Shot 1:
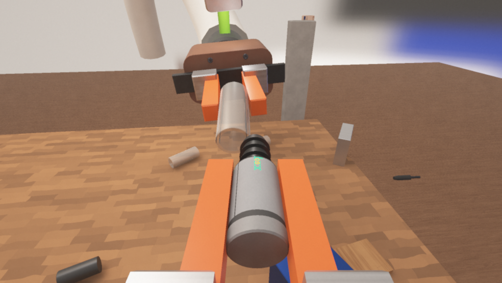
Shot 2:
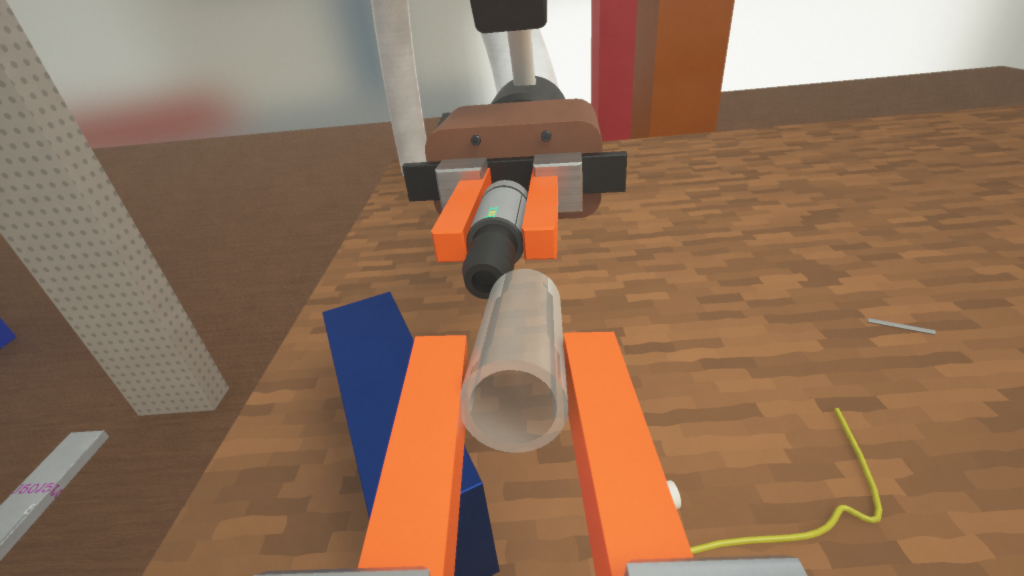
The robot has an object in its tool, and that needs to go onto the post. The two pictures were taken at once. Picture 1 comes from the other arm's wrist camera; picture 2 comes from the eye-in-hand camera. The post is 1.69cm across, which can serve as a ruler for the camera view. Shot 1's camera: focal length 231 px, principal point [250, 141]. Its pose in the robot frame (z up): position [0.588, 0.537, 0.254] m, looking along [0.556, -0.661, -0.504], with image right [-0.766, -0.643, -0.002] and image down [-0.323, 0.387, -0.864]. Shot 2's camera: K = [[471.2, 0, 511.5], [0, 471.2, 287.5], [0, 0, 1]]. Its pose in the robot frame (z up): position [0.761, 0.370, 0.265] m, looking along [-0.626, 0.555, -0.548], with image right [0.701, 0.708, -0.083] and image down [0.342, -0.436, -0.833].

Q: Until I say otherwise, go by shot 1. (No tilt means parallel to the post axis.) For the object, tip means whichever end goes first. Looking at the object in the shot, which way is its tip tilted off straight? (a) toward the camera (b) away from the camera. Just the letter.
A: b
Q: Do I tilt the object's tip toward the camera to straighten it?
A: Yes.
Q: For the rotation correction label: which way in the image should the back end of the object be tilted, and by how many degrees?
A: Right, 2.9°
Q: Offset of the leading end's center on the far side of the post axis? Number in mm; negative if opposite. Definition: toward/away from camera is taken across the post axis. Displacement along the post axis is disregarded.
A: 4
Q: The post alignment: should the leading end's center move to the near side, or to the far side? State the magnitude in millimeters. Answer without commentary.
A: 4 mm to the near side
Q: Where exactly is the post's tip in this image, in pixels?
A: [254, 143]
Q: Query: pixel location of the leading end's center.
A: [233, 141]
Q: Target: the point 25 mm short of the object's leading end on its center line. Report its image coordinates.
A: [233, 116]
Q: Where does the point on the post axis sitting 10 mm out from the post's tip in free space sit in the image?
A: [254, 135]
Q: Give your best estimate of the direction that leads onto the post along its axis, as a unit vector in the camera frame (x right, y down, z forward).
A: [0.00, 0.53, -0.85]
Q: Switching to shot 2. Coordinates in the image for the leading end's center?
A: [524, 302]
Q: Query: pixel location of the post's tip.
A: [484, 281]
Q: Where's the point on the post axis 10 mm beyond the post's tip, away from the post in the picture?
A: [479, 299]
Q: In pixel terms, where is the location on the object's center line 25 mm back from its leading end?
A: [520, 339]
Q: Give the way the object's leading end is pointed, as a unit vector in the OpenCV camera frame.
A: [0.07, -0.36, 0.93]
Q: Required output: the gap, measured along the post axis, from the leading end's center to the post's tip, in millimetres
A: 7
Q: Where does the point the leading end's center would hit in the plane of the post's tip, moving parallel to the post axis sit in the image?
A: [526, 289]
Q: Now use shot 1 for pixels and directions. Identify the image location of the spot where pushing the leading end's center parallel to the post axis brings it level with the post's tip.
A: [232, 148]
